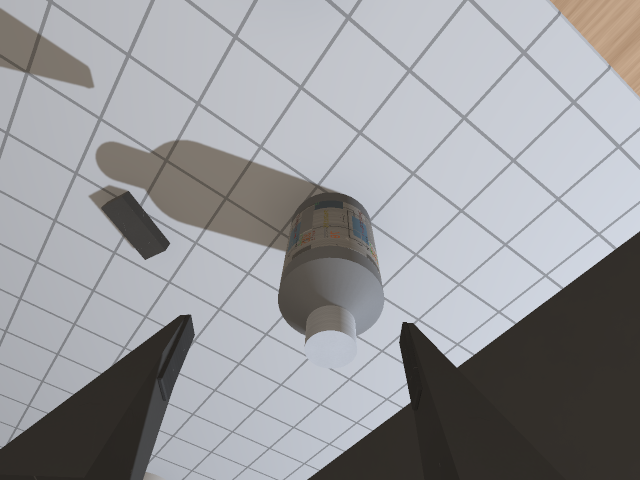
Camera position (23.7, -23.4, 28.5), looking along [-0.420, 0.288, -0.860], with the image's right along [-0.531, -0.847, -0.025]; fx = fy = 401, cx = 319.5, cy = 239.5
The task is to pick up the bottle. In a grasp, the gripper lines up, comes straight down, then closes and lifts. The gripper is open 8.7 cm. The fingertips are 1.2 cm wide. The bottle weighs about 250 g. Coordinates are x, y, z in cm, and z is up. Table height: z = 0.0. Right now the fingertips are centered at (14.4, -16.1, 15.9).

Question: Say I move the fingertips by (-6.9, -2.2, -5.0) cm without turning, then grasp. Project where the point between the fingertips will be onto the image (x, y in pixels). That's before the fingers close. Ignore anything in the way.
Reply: (399, 330)

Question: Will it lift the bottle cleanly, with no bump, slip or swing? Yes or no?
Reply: No

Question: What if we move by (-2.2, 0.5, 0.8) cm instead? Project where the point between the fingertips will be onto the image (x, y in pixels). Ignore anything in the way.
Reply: (314, 379)

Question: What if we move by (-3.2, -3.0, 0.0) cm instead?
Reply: (397, 349)

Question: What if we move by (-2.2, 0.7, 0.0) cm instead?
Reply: (310, 365)

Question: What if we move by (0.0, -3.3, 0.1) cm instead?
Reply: (365, 297)
